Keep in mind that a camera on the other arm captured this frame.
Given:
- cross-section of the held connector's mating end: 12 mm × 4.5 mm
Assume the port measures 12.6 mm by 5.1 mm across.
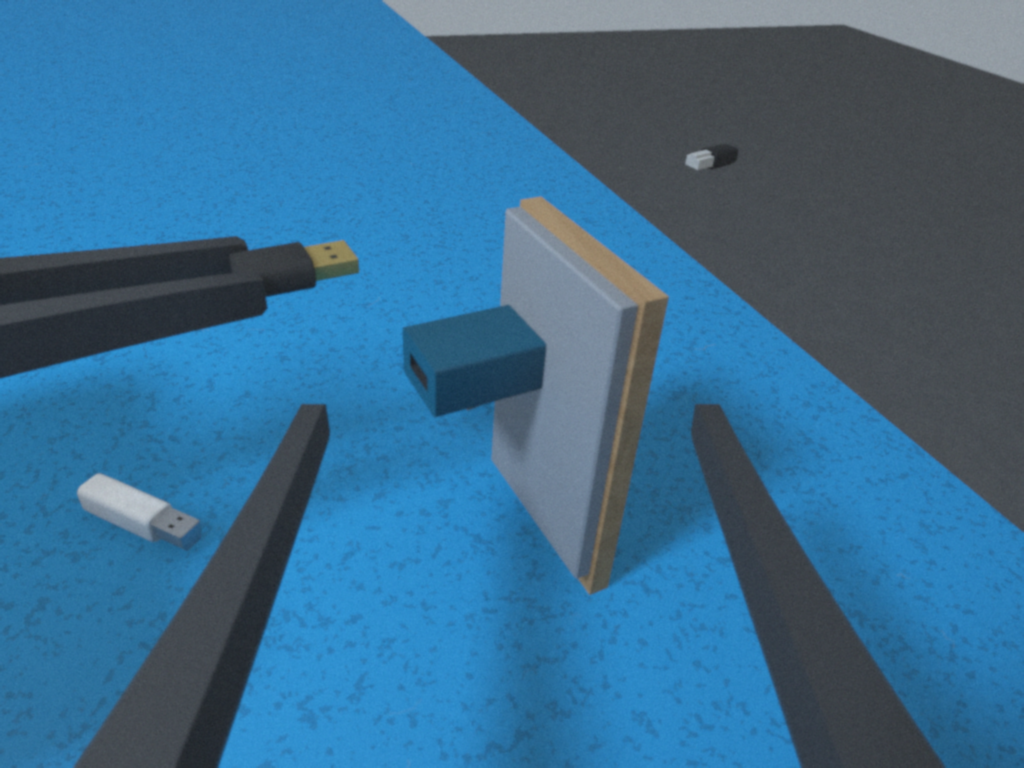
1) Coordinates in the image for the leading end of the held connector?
[351, 256]

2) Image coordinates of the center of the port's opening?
[418, 371]

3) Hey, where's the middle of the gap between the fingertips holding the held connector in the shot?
[256, 273]

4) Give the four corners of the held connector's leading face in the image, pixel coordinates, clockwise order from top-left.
[344, 239], [358, 258], [359, 273], [345, 254]

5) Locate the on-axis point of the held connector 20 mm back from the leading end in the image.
[277, 269]

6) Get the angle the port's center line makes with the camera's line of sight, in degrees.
73 degrees

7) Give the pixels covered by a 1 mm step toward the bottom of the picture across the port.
3.7

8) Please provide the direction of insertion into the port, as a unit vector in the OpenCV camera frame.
[0.89, -0.23, 0.40]

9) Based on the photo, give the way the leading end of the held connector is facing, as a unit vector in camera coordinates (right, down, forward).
[0.88, -0.24, 0.41]

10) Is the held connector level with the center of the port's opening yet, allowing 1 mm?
No

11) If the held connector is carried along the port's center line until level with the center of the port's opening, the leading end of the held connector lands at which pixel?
[380, 251]

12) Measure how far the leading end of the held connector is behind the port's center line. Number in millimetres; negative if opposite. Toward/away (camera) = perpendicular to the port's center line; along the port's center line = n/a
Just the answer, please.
10.7

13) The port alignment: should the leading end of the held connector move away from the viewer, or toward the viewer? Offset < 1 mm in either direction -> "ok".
Toward

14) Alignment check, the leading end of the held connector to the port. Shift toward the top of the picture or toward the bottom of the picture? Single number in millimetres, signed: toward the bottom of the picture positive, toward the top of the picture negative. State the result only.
33.8

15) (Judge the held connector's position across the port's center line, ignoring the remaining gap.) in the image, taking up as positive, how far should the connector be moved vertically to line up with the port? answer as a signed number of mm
-33.8 mm

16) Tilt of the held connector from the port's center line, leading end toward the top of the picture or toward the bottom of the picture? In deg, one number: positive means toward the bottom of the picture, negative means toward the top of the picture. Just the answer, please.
-1

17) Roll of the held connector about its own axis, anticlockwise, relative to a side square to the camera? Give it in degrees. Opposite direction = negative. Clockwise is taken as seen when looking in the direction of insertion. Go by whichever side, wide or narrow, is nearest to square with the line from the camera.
-28
